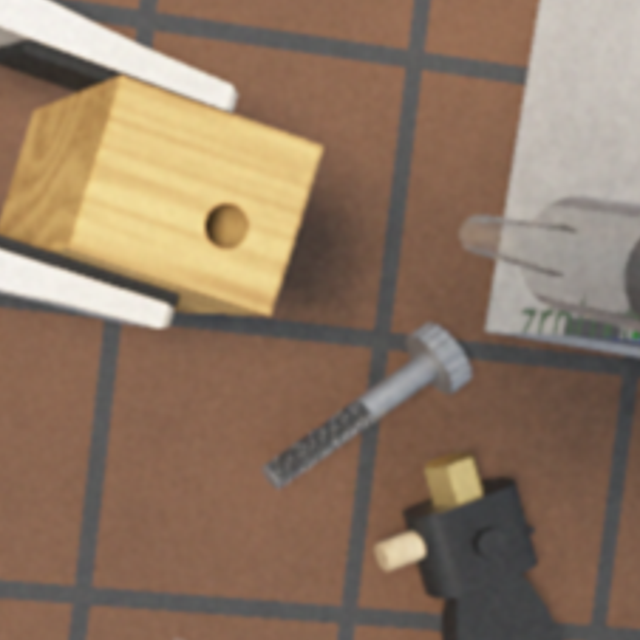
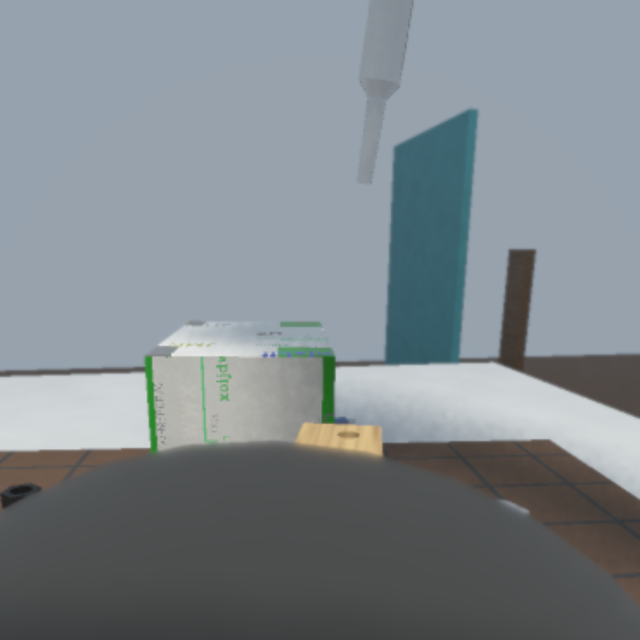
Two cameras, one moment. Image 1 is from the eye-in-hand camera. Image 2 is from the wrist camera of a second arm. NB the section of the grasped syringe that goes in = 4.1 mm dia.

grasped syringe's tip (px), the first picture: [477, 234]
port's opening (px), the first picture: [226, 226]
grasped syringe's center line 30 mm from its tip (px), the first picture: [630, 265]
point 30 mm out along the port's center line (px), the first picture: [323, 216]
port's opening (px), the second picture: [348, 434]
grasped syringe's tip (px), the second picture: [364, 183]
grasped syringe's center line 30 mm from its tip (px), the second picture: [386, 32]
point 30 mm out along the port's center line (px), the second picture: [351, 314]
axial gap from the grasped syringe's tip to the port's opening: 60 mm
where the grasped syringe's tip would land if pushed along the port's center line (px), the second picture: [356, 431]
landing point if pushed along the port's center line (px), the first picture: [246, 249]
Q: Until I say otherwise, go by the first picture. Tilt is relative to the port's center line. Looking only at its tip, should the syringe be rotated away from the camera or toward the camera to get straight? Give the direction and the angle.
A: Toward the camera, 6°
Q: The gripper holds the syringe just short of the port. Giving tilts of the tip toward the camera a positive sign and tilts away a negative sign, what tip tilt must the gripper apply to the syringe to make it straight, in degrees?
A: +6°
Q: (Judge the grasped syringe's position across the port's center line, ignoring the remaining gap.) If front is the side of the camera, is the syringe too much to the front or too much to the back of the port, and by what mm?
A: Too much to the back, 2 mm.
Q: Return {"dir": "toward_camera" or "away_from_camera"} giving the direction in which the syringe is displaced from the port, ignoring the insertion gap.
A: {"dir": "away_from_camera"}
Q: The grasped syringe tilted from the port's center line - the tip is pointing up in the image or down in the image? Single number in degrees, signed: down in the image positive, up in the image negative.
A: -6
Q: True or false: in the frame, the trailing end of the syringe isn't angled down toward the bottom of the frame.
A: False
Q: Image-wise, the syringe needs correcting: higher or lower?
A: Higher
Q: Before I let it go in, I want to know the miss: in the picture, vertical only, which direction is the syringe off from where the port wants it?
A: Down
